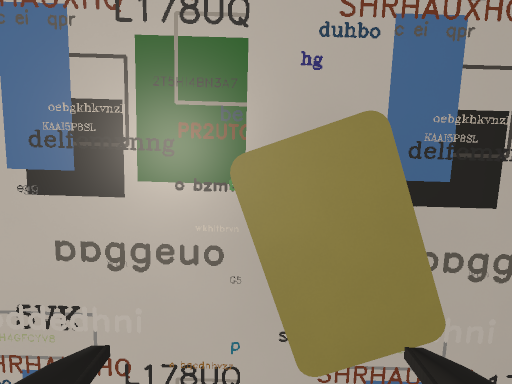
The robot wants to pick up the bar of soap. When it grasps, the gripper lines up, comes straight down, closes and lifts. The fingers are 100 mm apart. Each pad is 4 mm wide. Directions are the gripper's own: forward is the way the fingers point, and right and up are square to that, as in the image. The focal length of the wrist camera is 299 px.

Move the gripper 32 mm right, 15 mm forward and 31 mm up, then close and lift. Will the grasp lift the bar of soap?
Yes

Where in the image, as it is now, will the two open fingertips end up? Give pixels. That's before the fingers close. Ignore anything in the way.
(209, 249) and (475, 250)

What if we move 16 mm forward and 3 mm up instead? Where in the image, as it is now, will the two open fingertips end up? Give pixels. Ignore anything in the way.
(129, 315) and (384, 317)

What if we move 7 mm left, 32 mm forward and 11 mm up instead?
(128, 280) and (353, 281)
